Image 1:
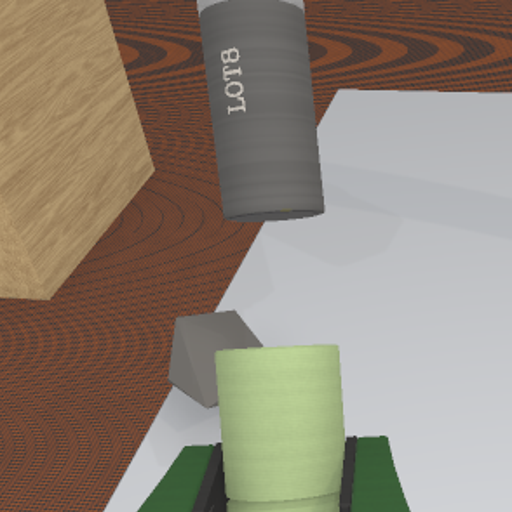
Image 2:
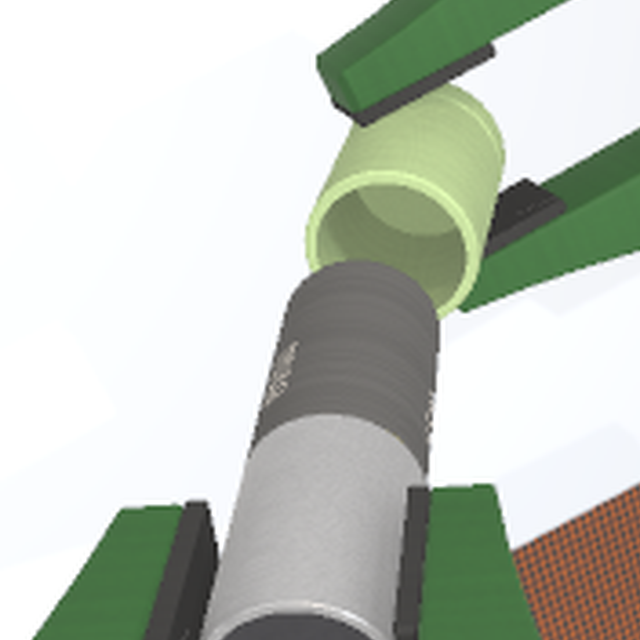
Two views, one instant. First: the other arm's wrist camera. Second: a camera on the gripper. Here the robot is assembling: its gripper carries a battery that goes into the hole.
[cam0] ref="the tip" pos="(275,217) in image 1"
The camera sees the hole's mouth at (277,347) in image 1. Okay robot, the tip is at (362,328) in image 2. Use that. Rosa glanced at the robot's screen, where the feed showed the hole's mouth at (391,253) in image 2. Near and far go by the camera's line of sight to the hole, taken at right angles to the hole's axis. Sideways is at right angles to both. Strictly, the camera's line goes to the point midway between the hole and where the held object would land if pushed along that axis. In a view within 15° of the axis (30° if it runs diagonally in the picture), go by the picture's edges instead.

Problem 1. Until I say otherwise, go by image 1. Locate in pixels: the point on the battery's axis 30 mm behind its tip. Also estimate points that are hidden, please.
(255,44)
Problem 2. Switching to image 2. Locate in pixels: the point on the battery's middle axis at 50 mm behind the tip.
(318,583)
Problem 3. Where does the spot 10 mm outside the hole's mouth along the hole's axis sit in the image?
(378,288)
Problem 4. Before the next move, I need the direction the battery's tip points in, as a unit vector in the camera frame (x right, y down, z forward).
[-0.06, -0.54, 0.84]
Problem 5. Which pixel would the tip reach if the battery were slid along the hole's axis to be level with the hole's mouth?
(394,239)
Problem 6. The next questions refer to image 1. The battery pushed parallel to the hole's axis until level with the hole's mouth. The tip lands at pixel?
(284,347)
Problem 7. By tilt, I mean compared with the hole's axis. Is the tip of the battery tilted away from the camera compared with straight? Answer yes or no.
yes
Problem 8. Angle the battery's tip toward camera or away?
toward
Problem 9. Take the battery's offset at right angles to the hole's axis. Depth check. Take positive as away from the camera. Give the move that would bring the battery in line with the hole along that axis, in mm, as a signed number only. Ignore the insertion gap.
+1.5
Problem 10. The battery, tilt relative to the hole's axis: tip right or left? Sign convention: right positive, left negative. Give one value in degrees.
2
